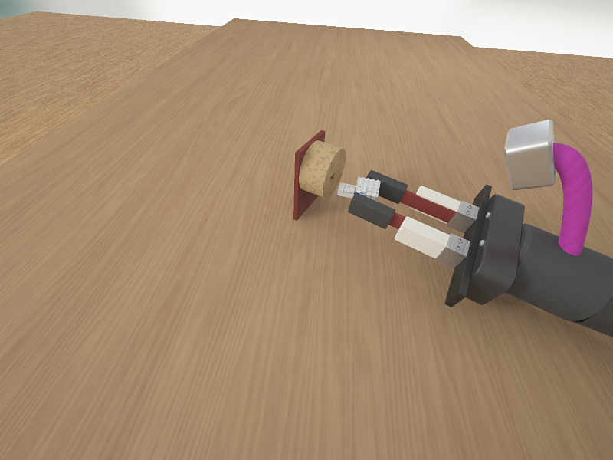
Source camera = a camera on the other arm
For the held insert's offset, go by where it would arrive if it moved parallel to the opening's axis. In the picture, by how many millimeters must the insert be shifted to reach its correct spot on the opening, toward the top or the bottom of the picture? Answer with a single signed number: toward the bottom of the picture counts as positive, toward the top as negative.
-7.3 mm

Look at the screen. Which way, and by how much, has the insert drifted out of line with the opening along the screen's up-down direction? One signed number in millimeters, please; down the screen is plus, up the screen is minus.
+7.3 mm

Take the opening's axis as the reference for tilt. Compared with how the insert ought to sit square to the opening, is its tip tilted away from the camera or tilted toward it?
Toward it

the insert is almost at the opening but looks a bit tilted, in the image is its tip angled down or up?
its tip is angled down.

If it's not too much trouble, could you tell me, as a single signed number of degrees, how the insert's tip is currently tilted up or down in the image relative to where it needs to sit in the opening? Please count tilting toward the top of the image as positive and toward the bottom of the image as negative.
-8°
